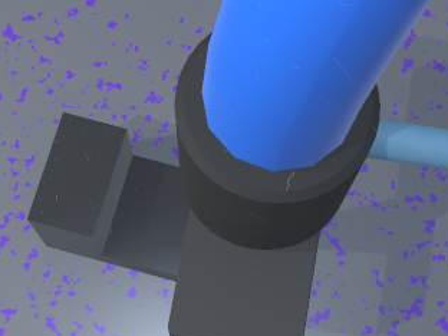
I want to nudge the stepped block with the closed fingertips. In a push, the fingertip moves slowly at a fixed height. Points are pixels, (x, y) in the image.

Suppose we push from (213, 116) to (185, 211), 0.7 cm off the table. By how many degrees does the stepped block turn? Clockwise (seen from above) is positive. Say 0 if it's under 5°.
25
